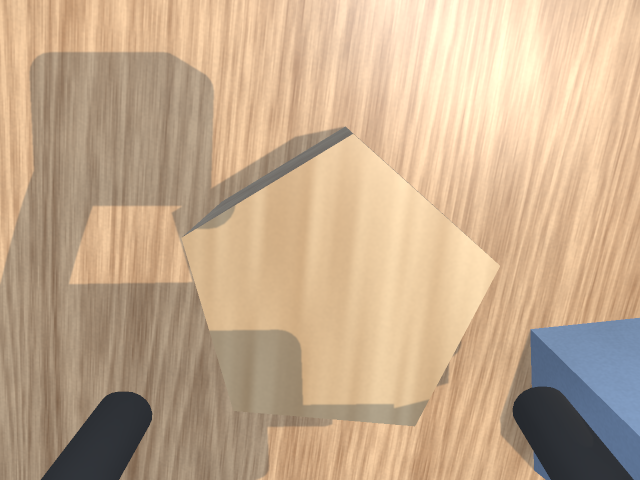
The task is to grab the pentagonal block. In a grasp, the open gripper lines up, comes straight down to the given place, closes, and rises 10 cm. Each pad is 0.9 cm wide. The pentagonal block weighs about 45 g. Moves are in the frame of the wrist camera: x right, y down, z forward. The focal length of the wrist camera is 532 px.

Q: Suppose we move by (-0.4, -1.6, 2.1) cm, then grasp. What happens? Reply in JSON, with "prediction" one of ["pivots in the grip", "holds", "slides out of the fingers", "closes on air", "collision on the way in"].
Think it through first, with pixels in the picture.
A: Open fingertips: (164, 313) and (460, 309)
Their height above the table: 1.1 cm
Way in: clear.
The fingers overlap it by 2.5 cm from their tips.
Width at the pads: 4.2 cm
Once gripped, the pads press on it about 20° from head-on.
Weight: about 45 g
Center of mass: (334, 270), 1.2 cm horizontally from the middle of where it's gripped
The pads can hold that.
Answer: {"prediction": "holds"}
